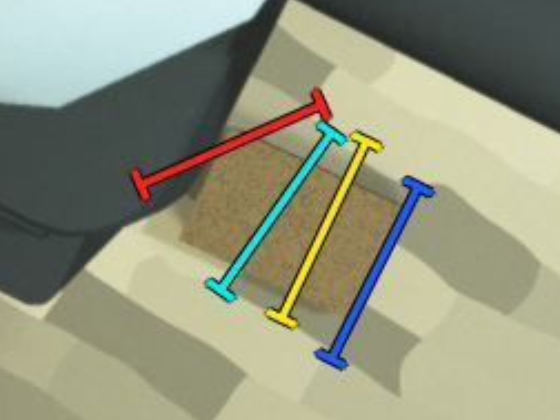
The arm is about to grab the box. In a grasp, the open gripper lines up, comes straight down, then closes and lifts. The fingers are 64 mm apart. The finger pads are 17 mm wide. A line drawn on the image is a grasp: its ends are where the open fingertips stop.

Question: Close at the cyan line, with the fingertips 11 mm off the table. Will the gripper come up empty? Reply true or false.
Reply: false
